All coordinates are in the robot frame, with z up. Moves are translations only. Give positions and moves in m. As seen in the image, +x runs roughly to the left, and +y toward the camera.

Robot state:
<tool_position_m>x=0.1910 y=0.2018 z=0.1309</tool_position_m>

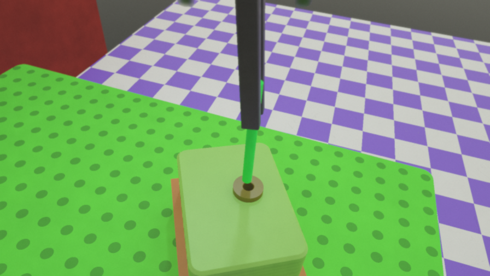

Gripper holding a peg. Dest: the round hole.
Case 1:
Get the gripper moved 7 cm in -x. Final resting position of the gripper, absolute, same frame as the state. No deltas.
x=0.1210 y=0.2018 z=0.1309
